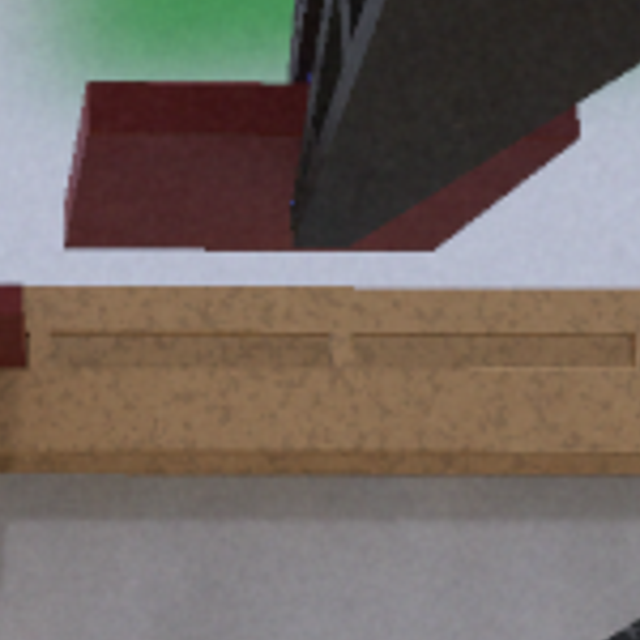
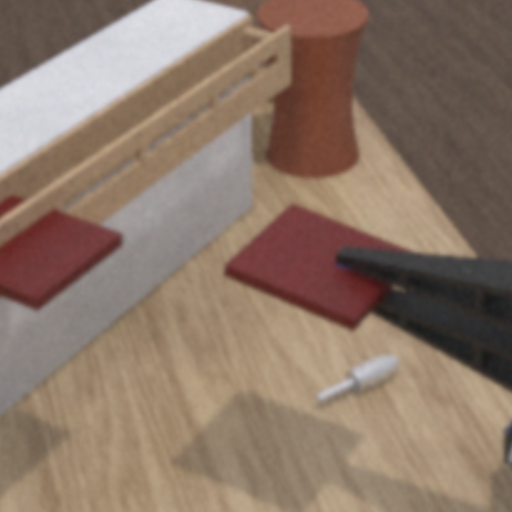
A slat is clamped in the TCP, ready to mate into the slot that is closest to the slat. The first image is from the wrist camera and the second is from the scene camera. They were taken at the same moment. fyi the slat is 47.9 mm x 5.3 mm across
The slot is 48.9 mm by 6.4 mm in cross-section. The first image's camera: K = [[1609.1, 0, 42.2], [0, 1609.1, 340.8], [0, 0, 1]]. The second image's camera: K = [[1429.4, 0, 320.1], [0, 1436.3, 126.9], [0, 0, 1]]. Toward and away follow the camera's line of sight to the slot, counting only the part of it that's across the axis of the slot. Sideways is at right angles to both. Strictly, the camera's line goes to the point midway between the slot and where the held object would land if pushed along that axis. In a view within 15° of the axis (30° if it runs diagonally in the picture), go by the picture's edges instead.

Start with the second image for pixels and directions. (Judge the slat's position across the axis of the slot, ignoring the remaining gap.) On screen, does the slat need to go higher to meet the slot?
Yes
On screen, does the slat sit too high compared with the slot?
No
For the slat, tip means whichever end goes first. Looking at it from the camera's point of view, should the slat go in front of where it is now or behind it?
front
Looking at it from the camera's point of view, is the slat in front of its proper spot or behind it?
behind
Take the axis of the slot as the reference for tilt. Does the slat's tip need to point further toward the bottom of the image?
Yes
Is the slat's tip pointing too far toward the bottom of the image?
No
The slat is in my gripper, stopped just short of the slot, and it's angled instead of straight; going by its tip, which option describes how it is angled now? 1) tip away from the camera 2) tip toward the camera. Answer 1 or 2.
2
